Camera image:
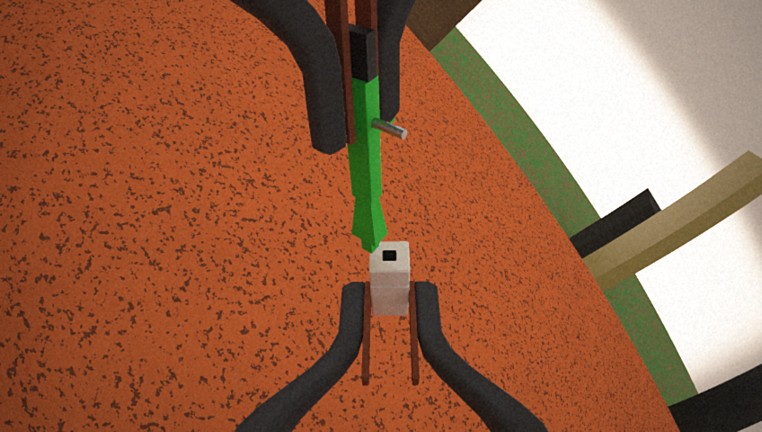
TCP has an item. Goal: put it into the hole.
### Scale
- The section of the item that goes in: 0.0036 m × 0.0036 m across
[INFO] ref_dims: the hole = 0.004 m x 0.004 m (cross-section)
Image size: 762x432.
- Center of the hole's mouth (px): [389, 255]
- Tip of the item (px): [370, 247]

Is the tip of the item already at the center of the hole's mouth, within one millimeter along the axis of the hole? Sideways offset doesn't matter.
No
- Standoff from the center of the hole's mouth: 3.4 mm
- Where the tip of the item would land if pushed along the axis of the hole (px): [371, 254]
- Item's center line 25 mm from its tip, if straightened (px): [366, 177]

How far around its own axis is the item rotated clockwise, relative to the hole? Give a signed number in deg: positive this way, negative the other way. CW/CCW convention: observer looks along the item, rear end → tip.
+35.3

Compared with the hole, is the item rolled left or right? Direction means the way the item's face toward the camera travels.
Left

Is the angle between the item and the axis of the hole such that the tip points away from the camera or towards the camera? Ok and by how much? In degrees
3.0 deg away

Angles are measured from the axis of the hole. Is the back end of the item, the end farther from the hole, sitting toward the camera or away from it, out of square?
Toward the camera

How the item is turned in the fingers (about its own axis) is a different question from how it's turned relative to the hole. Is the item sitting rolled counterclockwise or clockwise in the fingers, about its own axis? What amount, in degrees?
8.6 deg counterclockwise
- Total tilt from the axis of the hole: 3.0 deg
